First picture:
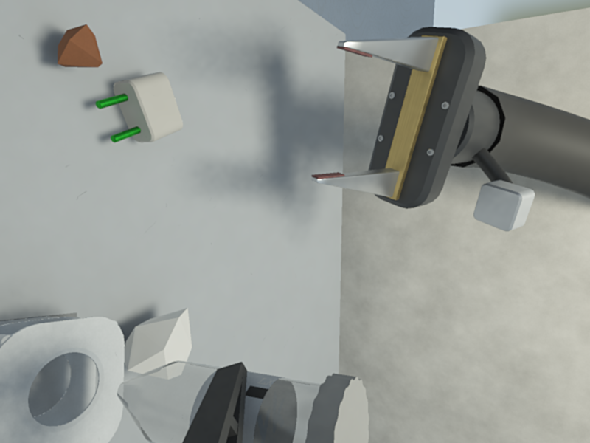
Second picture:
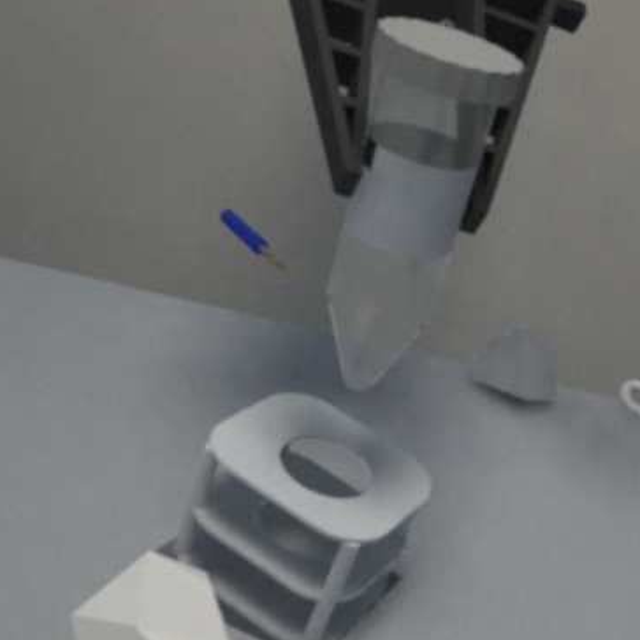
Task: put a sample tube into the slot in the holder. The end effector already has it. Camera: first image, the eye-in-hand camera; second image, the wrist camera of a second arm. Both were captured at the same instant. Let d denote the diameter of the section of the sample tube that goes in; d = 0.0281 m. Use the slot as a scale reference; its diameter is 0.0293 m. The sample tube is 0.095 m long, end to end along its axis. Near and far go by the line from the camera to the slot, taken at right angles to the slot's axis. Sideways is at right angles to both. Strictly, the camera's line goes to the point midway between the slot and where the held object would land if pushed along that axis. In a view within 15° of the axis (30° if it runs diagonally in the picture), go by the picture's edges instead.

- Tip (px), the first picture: (124, 389)
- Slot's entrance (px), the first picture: (67, 388)
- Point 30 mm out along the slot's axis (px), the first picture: (110, 396)
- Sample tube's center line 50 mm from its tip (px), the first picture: (225, 413)
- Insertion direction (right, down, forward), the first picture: [-0.87, 0.12, 0.48]
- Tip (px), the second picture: (357, 384)
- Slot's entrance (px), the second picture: (328, 464)
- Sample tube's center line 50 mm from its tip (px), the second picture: (402, 221)
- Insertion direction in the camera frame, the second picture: [-0.36, 0.79, 0.49]
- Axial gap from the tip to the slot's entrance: 32.0 mm
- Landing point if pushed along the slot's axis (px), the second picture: (322, 472)
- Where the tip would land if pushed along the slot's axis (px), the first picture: (78, 382)
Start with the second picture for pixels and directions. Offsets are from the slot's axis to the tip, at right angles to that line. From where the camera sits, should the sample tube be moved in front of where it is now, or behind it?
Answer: behind
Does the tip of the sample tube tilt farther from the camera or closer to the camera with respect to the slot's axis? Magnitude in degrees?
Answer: Farther, 2°
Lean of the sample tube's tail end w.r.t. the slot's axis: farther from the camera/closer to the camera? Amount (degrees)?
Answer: Closer, 2°
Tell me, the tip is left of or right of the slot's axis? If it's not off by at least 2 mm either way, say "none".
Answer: none
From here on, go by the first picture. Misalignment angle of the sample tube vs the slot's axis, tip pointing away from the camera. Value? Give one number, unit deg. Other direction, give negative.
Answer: -4
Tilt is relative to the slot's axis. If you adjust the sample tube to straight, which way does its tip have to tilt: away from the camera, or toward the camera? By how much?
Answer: Away from the camera, 4 degrees
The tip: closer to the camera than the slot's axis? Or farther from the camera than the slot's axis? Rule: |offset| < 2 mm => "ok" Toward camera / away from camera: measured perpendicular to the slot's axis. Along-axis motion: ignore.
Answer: Farther
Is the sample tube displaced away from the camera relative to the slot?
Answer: Yes
